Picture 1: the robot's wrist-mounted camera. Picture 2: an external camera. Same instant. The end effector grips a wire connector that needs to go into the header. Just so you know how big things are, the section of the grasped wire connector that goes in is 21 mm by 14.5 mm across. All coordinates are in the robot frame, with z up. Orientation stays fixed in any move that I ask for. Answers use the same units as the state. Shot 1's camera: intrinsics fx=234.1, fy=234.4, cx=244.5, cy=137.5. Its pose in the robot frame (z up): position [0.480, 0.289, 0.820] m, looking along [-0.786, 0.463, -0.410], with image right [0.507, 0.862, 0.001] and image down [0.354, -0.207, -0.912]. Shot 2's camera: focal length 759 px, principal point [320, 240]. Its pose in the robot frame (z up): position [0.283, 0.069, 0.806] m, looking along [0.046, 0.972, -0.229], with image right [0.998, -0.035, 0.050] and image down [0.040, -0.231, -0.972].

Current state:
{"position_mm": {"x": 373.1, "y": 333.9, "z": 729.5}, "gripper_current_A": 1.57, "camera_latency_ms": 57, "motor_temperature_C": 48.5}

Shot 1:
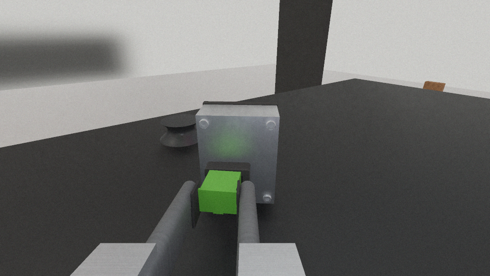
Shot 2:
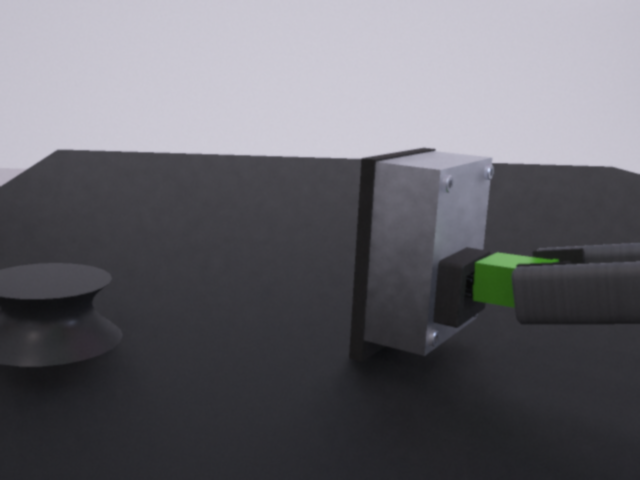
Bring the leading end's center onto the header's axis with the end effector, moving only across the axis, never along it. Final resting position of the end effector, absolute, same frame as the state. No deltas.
{"x": 373.5, "y": 334.5, "z": 723.5}
